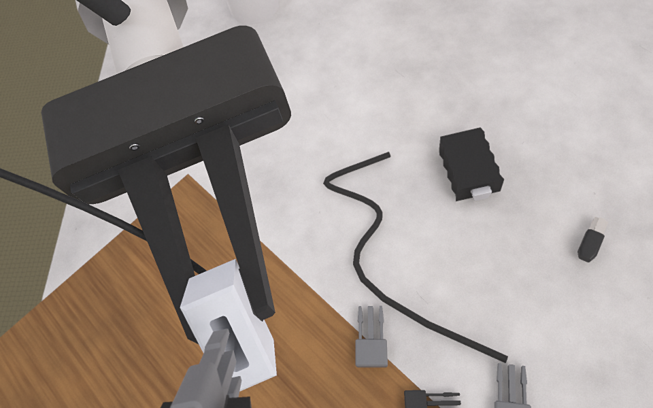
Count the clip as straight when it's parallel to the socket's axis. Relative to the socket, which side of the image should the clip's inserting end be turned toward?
Left
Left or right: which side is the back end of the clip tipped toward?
Left
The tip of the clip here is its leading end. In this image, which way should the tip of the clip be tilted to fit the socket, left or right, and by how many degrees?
Left, 7 degrees
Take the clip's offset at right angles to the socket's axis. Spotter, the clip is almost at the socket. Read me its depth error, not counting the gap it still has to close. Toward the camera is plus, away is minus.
+5.4 mm
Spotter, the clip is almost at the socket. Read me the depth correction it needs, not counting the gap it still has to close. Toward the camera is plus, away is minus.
-5.4 mm
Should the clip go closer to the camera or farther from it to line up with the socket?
Farther
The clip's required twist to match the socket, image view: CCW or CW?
CCW
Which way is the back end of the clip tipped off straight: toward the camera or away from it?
The back end is tipped toward the camera.
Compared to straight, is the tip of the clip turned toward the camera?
No
